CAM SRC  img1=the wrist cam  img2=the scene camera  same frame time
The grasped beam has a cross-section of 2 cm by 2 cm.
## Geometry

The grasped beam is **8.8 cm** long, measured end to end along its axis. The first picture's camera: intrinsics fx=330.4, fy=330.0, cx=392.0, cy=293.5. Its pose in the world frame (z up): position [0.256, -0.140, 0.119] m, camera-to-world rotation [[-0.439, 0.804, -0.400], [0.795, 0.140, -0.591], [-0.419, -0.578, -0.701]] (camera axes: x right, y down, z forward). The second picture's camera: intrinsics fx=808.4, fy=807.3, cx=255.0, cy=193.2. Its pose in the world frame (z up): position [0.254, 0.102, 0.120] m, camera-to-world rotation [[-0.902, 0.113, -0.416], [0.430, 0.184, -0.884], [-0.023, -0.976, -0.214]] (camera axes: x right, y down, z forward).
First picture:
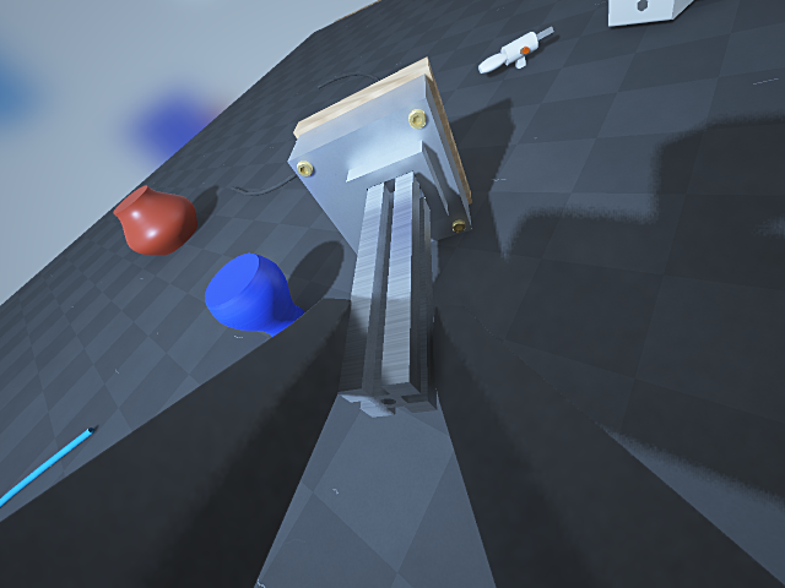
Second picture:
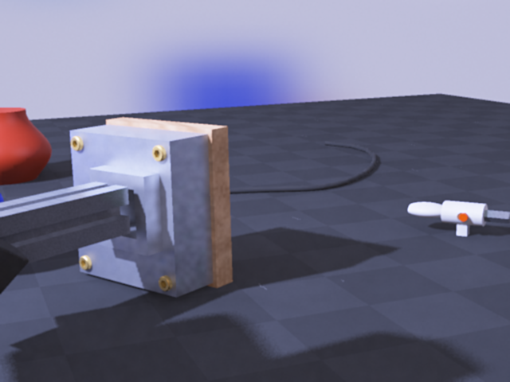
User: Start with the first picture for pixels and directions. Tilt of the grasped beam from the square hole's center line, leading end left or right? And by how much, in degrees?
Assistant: 0°
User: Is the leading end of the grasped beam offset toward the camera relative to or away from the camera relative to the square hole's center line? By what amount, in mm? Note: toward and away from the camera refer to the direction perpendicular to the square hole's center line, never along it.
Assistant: 3 mm toward
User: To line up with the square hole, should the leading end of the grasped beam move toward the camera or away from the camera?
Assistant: away
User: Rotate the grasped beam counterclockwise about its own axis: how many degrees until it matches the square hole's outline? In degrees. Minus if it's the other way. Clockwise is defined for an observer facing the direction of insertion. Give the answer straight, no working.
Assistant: 0
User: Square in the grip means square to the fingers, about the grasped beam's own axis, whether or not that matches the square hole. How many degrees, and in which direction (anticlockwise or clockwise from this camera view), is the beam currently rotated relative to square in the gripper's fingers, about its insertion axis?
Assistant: 27°, anticlockwise
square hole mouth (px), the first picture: x=399, y=200
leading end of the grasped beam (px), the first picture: x=399, y=199
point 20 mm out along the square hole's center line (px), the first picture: x=397, y=230
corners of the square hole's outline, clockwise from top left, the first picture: x=366, y=188, x=413, y=170, x=430, y=210, x=387, y=225
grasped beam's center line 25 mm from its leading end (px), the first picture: x=397, y=239
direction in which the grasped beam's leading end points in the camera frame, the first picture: [0.05, -0.78, 0.62]
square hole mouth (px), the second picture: x=117, y=211
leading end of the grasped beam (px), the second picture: x=112, y=207
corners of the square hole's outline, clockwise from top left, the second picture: x=99, y=184, x=133, y=189, x=136, y=239, x=102, y=232
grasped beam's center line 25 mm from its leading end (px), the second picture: x=65, y=219
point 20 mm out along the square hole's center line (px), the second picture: x=81, y=221
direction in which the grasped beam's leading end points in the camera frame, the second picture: [0.62, -0.18, 0.76]
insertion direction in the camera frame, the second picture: [0.62, -0.18, 0.76]
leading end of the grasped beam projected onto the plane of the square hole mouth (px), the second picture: x=119, y=205
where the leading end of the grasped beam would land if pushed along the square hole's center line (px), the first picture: x=400, y=193
